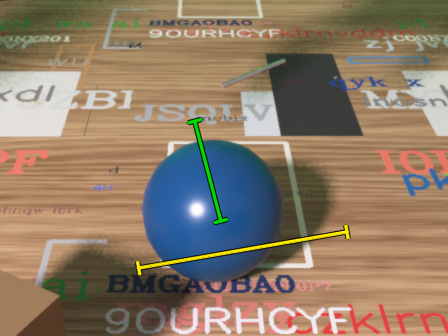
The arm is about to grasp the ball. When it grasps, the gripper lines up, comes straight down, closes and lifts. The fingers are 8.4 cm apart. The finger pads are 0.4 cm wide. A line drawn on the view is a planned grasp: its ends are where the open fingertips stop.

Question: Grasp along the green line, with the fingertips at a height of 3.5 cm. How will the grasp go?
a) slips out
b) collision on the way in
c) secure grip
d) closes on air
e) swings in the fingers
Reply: b
